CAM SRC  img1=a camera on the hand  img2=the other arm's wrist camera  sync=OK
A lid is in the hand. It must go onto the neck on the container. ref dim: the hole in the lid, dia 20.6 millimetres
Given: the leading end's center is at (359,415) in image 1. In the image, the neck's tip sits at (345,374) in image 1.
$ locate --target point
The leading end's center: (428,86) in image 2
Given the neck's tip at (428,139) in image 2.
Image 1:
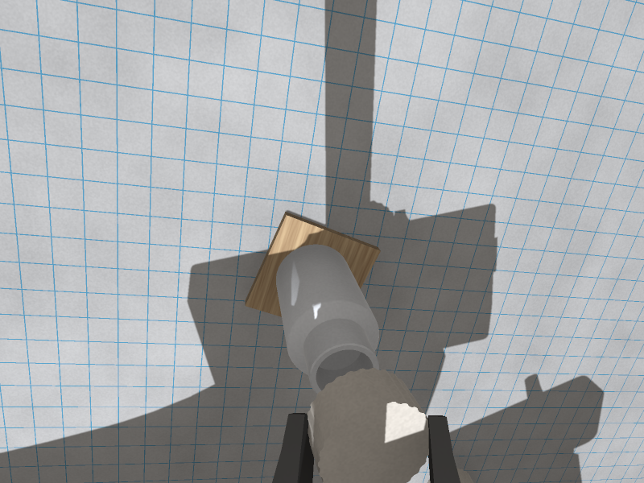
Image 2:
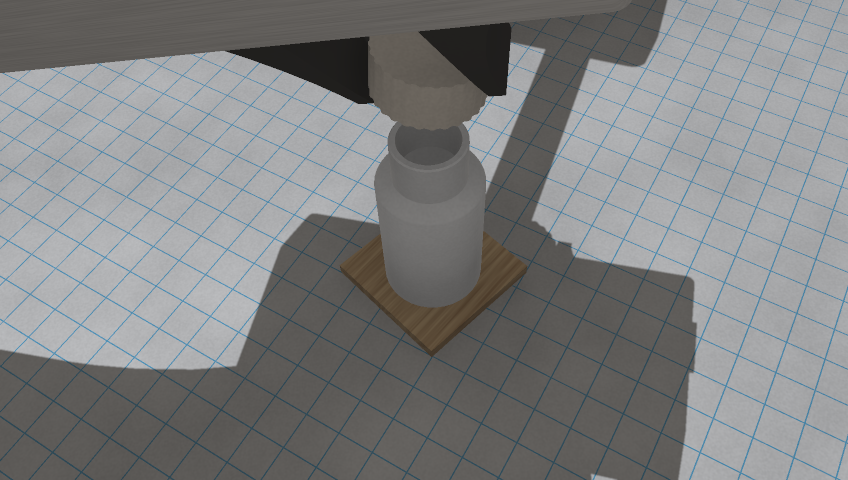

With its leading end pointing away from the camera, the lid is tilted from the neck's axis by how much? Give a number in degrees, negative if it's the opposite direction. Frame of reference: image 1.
1
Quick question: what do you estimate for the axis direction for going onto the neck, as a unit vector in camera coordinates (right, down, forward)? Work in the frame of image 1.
[-0.17, -0.39, 0.91]
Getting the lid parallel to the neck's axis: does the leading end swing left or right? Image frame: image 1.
right
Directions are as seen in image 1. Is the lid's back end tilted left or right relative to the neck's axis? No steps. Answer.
right
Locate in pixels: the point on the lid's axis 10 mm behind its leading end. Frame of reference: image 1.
(374,446)
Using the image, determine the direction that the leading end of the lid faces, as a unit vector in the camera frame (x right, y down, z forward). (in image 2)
[-0.06, 0.57, 0.82]
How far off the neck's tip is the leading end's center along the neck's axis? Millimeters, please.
16.3 mm
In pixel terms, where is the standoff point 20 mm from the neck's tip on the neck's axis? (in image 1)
(363,430)
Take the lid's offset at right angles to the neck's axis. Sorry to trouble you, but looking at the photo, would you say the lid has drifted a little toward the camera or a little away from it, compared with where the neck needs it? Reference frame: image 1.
toward
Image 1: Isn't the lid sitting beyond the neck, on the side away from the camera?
No
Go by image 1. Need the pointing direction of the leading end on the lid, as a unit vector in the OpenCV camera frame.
[-0.25, -0.34, 0.91]
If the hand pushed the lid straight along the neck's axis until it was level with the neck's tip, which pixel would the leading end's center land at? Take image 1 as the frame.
(344,371)
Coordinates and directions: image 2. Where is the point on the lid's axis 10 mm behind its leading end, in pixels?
(431,50)
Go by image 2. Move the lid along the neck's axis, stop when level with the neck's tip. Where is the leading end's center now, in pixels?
(429,136)
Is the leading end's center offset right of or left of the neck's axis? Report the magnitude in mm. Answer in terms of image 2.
right, 0.3 mm
